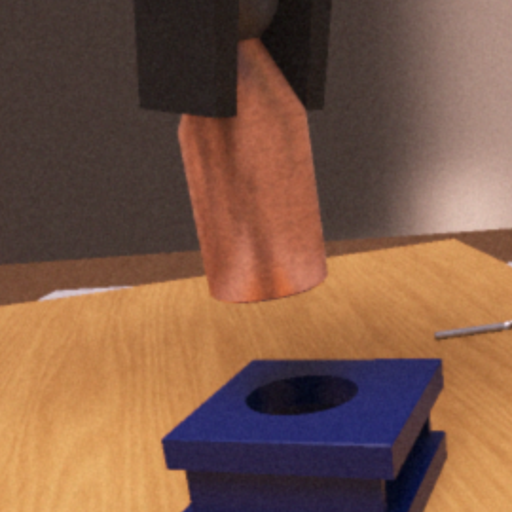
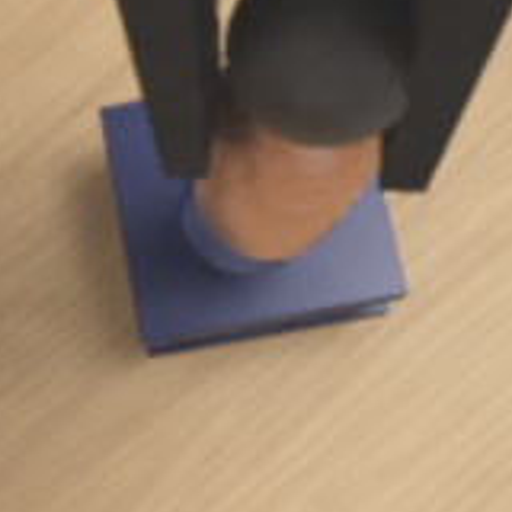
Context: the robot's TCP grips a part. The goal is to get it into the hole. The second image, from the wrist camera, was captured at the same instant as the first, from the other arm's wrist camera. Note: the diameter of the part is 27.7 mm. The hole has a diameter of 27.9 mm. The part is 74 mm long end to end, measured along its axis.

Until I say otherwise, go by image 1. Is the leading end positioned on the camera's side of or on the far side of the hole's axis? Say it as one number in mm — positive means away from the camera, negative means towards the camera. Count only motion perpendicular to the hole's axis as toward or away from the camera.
-0.8
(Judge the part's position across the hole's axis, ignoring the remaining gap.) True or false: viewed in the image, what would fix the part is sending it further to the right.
True
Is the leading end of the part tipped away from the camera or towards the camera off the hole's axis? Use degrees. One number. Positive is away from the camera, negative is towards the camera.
2
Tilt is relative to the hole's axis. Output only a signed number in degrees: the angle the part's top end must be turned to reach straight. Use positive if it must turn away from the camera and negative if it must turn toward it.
2
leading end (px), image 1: (268, 284)
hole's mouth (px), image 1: (301, 394)
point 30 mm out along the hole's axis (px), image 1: (287, 272)
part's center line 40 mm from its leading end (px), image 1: (238, 100)
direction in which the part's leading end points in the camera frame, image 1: [0.15, 0.89, 0.43]
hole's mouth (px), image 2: (246, 209)
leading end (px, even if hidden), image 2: (269, 187)
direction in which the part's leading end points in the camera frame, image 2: [0.05, 0.19, 0.98]
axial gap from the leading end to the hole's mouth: 27.8 mm
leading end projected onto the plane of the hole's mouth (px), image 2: (261, 224)
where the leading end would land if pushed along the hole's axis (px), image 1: (283, 397)
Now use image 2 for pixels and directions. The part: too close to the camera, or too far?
Too close
